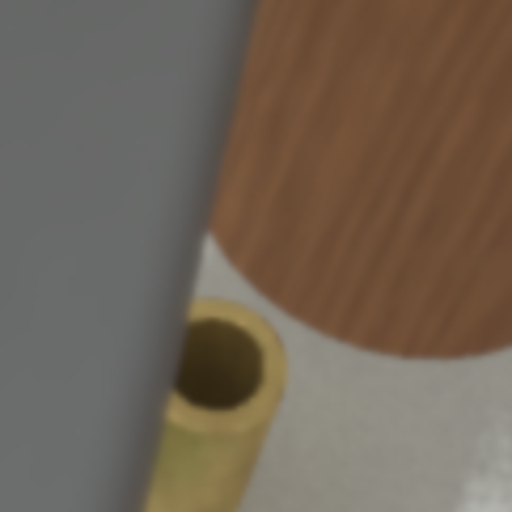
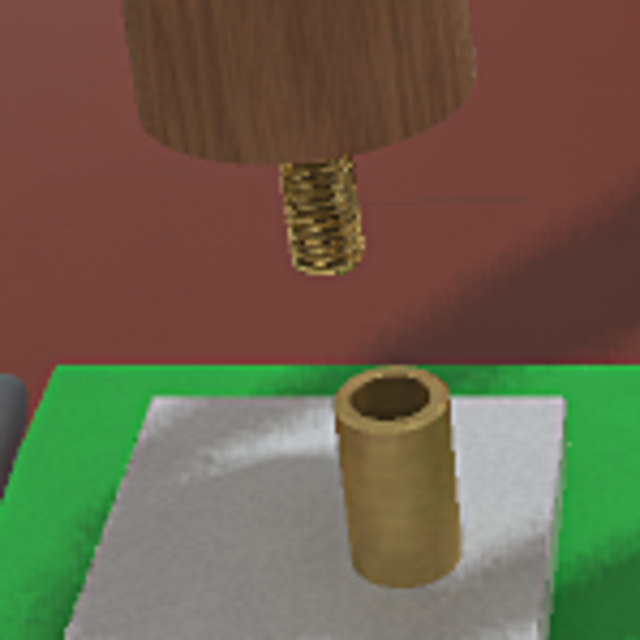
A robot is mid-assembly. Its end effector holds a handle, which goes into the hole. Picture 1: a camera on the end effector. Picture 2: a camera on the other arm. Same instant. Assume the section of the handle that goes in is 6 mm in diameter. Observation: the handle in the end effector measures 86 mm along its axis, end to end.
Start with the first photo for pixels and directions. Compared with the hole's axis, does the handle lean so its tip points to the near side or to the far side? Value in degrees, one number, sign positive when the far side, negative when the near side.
0
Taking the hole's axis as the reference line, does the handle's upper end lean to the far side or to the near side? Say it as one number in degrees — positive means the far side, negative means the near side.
0
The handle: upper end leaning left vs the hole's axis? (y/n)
no
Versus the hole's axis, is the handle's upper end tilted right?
yes
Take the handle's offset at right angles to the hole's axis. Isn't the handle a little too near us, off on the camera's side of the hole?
No
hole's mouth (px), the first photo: (215, 362)
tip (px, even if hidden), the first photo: (343, 284)
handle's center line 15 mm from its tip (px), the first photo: (405, 154)
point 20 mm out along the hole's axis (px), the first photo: (273, 194)
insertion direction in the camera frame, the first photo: [-0.26, 0.67, 0.70]
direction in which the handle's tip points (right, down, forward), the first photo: [-0.30, 0.65, 0.69]
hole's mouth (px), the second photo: (390, 395)
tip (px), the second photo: (328, 259)
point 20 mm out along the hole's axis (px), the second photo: (369, 183)
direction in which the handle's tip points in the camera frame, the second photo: [0.10, 0.85, 0.51]
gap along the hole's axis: 10.8 mm
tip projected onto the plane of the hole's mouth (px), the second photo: (340, 369)
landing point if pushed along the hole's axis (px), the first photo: (309, 370)
